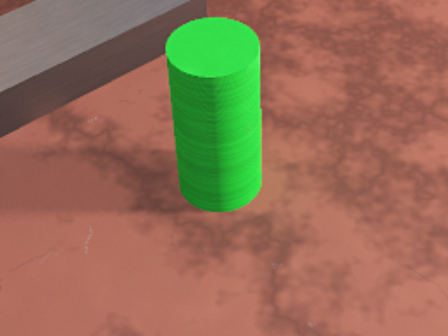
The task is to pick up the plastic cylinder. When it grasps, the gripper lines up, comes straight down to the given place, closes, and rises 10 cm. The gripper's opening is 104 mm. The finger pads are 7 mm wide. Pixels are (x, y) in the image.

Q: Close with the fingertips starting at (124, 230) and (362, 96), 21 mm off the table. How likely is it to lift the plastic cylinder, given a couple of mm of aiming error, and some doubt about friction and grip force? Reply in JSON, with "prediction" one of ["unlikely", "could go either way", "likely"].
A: {"prediction": "could go either way"}
